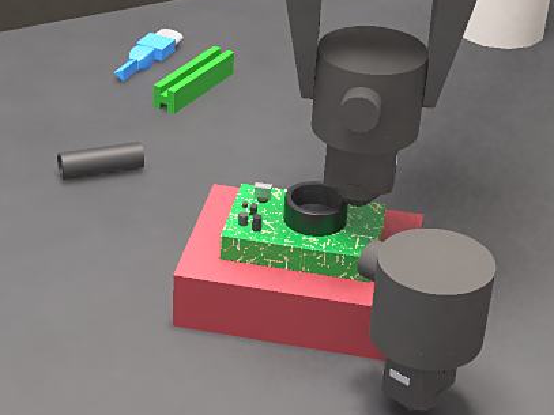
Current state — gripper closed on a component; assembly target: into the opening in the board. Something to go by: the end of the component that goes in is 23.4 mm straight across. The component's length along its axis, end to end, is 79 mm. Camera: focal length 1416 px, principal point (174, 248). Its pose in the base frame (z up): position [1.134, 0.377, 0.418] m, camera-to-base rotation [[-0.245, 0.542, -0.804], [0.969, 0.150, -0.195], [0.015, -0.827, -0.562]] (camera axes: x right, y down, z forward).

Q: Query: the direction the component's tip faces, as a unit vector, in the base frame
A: [0.00, 0.00, -1.00]

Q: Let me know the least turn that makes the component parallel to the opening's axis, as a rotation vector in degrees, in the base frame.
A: [0, 0, 0]

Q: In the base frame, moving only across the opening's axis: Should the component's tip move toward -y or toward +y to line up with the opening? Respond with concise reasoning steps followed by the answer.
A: Move to the right ≈ -19.3 mm, along [-0.10, 0.99, 0.00]
Move further from the camera ≈ -0.1 mm, along [-0.99, -0.10, 0.00]
y: -19.3 × 0.99 + -0.1 × -0.1 = -19.1 mm
Final answer: -y

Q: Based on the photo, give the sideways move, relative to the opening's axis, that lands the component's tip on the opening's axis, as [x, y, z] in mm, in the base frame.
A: [2.1, -19.2, 0.0]

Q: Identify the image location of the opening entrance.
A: (316, 197)

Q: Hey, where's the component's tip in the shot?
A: (357, 199)

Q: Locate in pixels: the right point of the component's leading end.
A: (369, 201)

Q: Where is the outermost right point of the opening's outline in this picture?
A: (342, 199)

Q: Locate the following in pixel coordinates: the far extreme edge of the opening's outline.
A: (318, 184)

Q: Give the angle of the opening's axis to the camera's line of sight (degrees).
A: 58

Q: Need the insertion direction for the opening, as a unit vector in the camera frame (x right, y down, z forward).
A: [-0.01, 0.83, 0.56]

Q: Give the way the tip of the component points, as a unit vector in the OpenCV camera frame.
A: [-0.01, 0.83, 0.56]

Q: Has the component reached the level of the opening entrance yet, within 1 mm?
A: Yes

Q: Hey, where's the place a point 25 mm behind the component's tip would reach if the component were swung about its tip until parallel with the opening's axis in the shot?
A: (361, 154)
